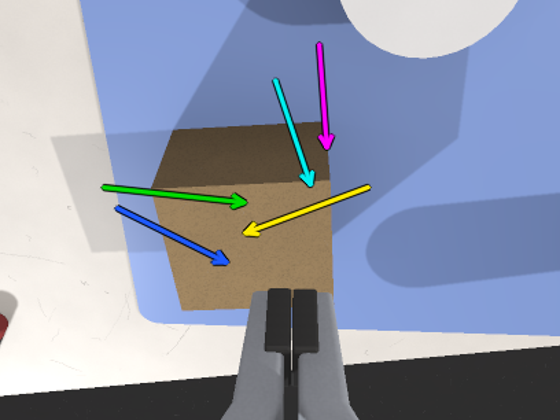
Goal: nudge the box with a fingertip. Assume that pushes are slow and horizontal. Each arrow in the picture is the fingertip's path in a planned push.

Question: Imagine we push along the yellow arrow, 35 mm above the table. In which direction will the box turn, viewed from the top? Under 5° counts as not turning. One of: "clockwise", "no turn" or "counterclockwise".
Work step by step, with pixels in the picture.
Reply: The push goes from (368, 187) to (245, 232).
In the picture, it goes mostly left.
The center of mass is at (252, 217). Projected to the push's height, it's at (251, 229).
The push's line passes through the center of mass.
Pushing left, through the center of mass, slides it with almost no turn.
Answer: no turn
